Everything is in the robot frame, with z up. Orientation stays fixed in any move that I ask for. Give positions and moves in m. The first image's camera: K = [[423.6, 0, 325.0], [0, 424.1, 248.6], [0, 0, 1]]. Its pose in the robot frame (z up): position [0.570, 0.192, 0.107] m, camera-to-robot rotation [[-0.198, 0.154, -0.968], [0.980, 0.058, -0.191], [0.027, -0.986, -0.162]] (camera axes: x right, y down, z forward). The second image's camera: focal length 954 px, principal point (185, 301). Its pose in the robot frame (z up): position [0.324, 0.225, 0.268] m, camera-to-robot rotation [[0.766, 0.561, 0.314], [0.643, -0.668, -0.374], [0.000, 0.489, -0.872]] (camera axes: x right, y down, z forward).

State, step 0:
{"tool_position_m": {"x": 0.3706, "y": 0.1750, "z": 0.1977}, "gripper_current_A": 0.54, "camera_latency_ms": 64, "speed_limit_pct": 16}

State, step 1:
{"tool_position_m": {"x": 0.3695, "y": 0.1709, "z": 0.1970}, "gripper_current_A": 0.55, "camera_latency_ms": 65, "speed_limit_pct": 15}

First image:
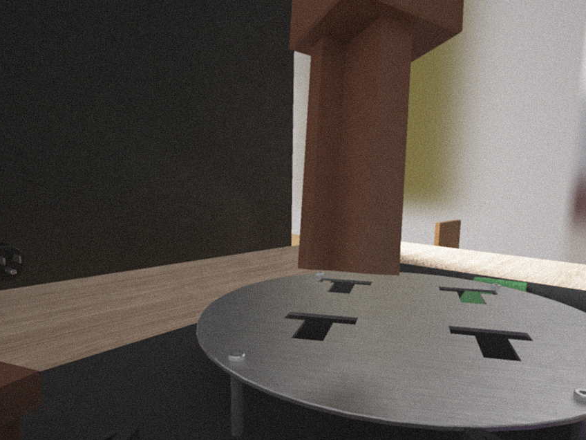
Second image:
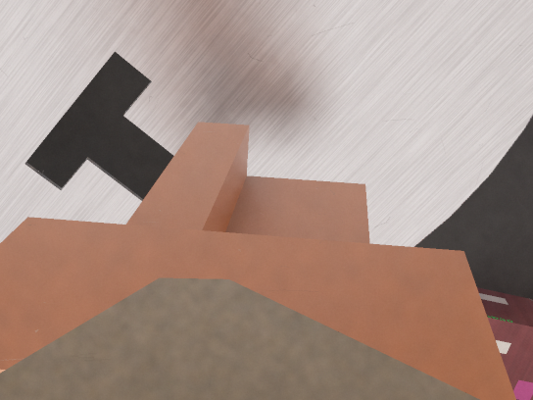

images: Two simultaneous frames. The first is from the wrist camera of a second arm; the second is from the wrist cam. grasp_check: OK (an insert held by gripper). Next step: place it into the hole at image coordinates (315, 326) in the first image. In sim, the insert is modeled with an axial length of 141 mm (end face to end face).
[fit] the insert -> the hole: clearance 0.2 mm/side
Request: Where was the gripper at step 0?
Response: {"x": 0.3706, "y": 0.1750, "z": 0.1977}

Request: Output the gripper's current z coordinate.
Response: 0.1970 m
